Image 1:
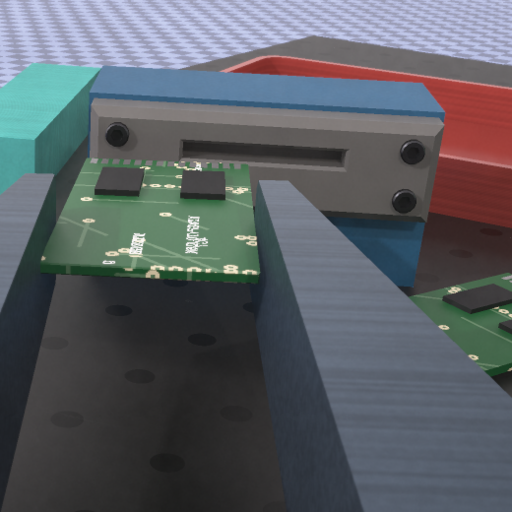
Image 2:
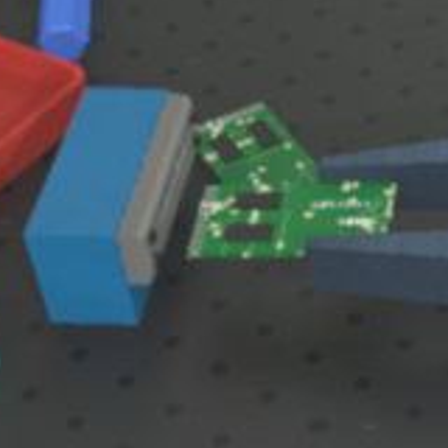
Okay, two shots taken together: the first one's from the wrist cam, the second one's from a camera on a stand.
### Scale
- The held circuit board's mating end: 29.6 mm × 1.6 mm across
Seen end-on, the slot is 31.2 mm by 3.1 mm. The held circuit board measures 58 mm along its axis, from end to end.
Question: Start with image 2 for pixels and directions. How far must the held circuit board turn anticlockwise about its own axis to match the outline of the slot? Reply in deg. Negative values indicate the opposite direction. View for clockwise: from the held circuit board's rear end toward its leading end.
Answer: -1.2

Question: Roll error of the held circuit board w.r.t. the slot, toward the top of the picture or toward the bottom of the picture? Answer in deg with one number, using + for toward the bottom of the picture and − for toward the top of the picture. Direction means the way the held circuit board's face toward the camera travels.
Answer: 1.2

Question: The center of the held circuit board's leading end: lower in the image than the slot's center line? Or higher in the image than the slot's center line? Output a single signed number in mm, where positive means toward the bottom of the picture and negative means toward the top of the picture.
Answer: 11.8

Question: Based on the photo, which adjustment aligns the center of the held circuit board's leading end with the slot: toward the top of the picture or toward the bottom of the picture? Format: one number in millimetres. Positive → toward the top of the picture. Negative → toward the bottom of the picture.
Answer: 11.8

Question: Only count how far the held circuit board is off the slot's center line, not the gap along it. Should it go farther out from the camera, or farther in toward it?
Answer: Farther out from the camera, 13.8 mm.

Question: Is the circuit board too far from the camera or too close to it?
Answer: Too close to the camera, by 13.8 mm.

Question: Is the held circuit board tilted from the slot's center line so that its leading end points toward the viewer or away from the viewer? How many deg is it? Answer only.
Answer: 1.2 degrees away

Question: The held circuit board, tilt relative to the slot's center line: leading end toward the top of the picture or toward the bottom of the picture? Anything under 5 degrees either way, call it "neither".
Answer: neither

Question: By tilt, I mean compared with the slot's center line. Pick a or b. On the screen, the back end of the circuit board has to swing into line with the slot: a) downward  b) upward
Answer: a
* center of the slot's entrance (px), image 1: (263, 155)
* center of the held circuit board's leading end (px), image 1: (166, 165)
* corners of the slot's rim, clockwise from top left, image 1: (183, 142), (346, 152), (344, 168), (182, 158)
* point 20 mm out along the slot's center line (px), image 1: (267, 186)
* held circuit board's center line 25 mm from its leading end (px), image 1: (160, 203)
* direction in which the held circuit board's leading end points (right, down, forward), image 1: [0.09, -0.43, 0.90]
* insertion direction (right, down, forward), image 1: [0.10, -0.46, 0.88]
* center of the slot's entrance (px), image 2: (172, 180)
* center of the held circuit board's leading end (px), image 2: (197, 219)
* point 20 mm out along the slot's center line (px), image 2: (236, 181)
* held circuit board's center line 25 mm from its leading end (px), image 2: (279, 219)
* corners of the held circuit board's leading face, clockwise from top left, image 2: (206, 184), (207, 188), (187, 256), (186, 252)
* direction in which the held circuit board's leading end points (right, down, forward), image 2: [-1.00, 0.00, 0.06]
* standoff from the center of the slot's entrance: 11.6 mm
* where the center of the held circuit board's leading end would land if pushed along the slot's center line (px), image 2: (158, 218)
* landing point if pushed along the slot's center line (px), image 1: (169, 148)

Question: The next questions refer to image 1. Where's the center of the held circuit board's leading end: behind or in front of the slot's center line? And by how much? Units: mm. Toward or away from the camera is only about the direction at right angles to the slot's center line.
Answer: 1.5 mm in front

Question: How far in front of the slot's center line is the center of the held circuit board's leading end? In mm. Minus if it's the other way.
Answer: 1.5
